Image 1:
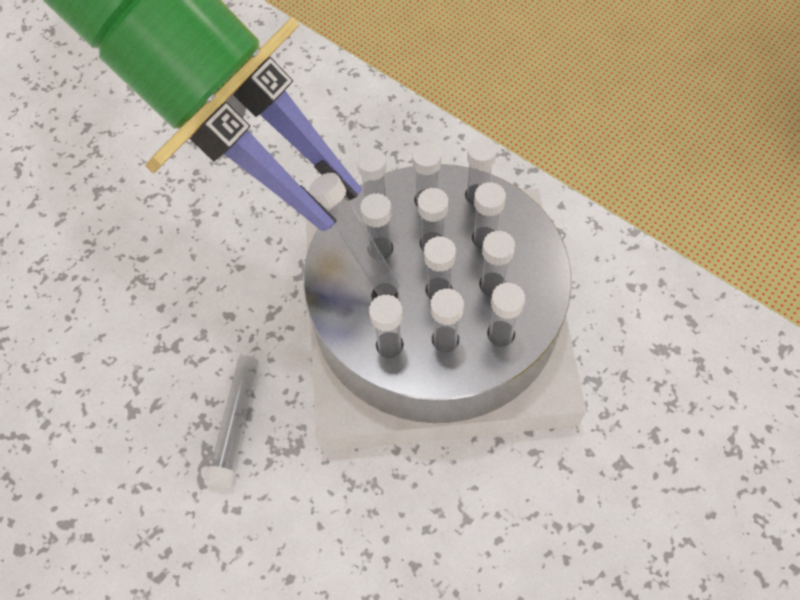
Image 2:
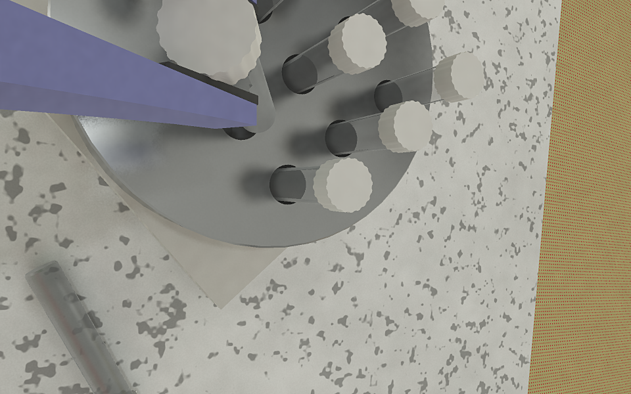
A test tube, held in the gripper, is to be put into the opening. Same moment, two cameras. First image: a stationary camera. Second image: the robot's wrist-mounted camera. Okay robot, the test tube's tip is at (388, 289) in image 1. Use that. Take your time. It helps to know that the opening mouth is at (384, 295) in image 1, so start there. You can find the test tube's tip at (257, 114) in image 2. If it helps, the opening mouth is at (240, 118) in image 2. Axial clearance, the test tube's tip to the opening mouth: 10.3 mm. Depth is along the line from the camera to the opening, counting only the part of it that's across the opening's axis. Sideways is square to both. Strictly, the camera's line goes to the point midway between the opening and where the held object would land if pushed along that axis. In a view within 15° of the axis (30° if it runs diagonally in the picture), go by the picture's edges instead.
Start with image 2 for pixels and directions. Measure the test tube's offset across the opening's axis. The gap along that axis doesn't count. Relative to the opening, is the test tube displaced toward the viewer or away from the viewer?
Away from the viewer

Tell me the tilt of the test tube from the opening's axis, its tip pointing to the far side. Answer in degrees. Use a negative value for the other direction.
23

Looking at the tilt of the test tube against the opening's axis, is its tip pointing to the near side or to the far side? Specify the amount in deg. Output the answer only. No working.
23° to the far side

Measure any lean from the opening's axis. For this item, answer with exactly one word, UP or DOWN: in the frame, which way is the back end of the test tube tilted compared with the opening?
UP

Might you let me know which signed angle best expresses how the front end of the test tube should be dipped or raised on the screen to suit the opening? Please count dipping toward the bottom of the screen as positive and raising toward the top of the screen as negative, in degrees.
-12°

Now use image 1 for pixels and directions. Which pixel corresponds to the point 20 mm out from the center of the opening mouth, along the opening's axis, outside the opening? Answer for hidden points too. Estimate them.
(383, 279)

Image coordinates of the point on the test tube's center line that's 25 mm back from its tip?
(371, 262)

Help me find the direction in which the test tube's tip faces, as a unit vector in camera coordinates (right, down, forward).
[0.39, 0.63, 0.68]

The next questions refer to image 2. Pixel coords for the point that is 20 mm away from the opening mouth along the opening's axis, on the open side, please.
(258, 111)

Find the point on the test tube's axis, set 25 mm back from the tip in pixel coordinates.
(249, 100)

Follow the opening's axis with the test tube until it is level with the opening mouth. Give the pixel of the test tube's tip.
(248, 118)

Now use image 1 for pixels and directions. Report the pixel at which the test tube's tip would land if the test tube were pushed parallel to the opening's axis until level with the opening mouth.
(389, 297)

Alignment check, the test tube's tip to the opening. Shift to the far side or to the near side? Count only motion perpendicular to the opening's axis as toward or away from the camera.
far side

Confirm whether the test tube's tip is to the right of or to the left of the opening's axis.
right

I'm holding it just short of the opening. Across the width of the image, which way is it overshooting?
To the right.
